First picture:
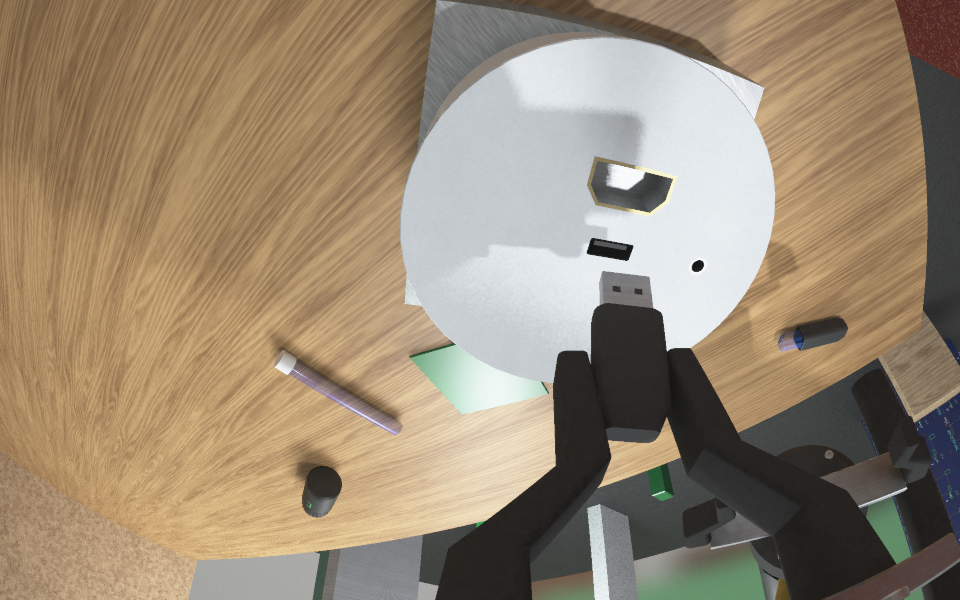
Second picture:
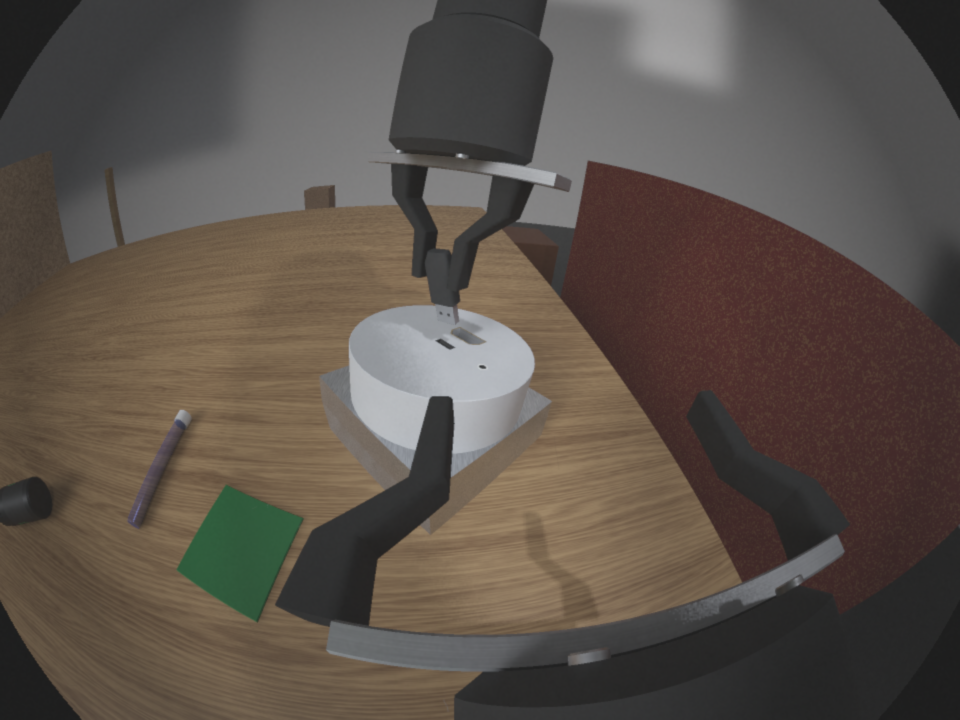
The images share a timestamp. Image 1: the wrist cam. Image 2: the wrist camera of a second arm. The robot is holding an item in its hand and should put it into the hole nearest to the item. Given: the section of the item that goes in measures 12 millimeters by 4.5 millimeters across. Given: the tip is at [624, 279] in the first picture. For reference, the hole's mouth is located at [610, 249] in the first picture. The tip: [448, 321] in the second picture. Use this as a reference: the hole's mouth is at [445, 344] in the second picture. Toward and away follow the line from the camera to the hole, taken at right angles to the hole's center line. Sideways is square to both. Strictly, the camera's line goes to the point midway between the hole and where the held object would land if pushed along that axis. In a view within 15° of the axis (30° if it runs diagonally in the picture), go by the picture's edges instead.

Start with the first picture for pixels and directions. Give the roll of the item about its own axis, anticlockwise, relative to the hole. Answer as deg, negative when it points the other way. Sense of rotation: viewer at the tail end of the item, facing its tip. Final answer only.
9
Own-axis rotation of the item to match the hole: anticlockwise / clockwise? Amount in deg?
Clockwise, 9°
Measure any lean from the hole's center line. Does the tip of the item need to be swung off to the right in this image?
No.
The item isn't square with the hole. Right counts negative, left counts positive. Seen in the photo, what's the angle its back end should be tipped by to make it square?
-15°
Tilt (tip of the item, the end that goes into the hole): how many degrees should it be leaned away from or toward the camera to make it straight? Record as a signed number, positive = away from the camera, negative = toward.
6°
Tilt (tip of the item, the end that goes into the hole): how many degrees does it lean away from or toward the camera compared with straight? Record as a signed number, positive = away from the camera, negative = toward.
-6°
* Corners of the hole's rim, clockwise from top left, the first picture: [591, 237], [634, 245], [628, 261], [585, 254]
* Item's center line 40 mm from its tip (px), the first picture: [630, 431]
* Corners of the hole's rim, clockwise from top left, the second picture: [434, 340], [440, 338], [456, 347], [449, 350]
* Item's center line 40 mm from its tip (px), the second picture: [438, 252]
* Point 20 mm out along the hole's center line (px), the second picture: [449, 312]
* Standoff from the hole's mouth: 14.6 mm
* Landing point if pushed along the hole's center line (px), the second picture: [445, 344]
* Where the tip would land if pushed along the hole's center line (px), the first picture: [610, 249]
